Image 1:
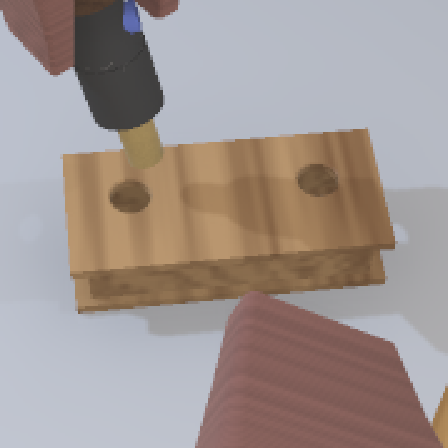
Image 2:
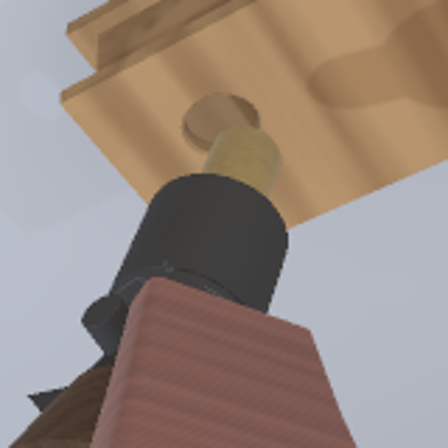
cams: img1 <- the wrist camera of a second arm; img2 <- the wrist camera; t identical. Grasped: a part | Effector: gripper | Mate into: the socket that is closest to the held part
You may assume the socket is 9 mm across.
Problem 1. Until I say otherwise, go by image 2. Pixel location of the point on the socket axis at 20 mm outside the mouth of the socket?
(228,244)
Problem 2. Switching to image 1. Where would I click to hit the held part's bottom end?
(146,157)
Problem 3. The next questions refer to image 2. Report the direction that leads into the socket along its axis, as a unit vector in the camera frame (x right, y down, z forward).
[0.00, -0.73, 0.69]
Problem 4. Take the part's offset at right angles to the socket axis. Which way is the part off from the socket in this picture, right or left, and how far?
Right, 2.6 mm
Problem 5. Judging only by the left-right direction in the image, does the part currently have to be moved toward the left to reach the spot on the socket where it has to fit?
Yes
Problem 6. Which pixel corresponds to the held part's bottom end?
(247,153)
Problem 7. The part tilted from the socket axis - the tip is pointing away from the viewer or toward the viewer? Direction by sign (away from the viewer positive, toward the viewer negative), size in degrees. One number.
4
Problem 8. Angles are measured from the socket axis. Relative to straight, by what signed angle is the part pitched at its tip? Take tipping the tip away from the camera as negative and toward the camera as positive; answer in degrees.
-4°
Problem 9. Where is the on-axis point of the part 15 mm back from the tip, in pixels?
(213,240)
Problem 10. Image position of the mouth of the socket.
(222,126)
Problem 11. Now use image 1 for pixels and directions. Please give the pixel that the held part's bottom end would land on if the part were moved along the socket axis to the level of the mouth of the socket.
(148,185)
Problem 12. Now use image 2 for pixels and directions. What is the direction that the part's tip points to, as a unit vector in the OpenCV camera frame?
[0.28, -0.67, 0.69]
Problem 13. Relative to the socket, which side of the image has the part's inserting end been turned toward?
Right
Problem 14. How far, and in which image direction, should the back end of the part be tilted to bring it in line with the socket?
16° to the right
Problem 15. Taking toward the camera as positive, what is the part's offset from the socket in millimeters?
3.8 mm
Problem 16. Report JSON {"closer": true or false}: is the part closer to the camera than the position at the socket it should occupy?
{"closer": true}
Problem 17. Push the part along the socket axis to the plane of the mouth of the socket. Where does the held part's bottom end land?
(243,99)
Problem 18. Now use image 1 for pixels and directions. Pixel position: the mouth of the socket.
(130,195)
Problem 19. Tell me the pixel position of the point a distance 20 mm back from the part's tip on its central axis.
(119,81)
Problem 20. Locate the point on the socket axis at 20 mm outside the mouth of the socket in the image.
(125,134)
